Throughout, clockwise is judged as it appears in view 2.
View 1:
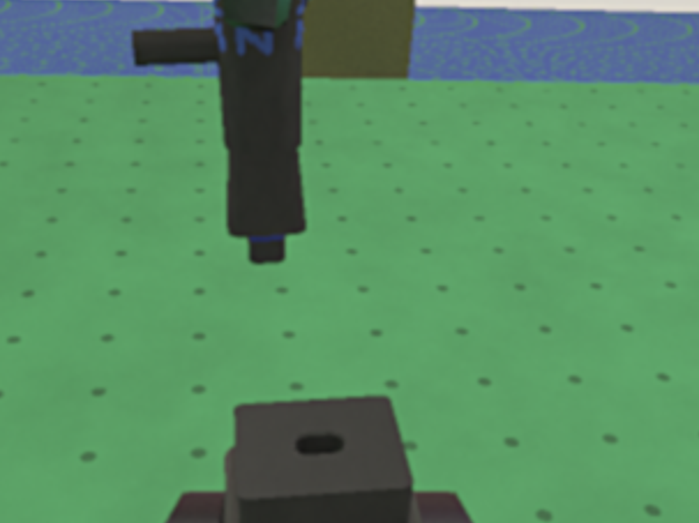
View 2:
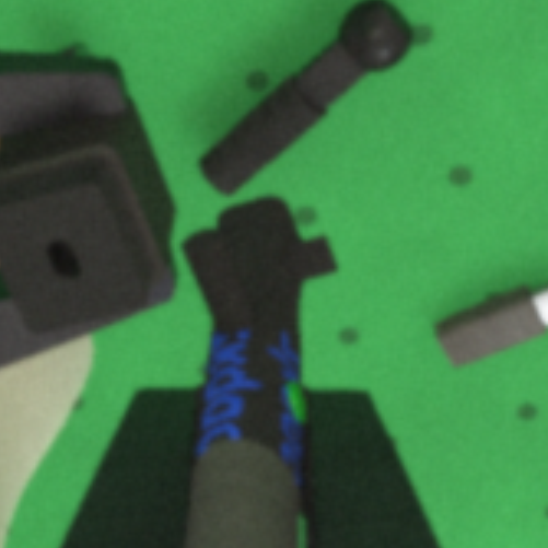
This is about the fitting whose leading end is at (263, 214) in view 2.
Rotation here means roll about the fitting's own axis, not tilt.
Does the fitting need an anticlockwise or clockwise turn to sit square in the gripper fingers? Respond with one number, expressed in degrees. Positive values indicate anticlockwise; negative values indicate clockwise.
-20
